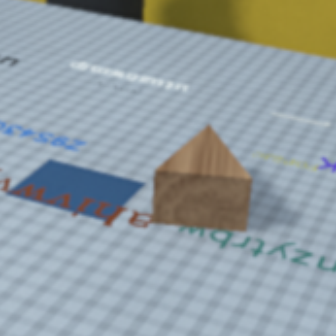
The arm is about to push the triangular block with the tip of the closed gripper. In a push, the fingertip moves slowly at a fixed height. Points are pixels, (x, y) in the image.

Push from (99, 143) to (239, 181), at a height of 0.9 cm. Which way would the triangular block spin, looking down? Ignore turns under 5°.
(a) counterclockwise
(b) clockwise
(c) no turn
b
